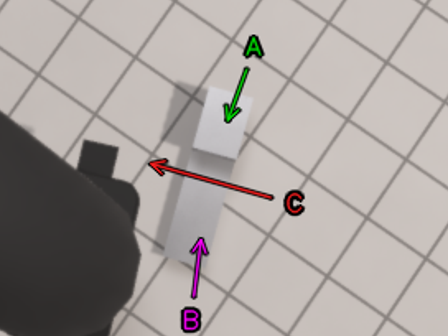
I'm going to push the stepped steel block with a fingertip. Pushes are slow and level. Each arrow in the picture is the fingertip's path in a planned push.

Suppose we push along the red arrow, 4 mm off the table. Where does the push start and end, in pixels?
From [271, 197] to [151, 163]

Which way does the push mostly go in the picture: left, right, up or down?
left

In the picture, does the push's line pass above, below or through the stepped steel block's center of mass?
Below it

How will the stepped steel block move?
It slides, and turns clockwise by about 55° (seen from above).
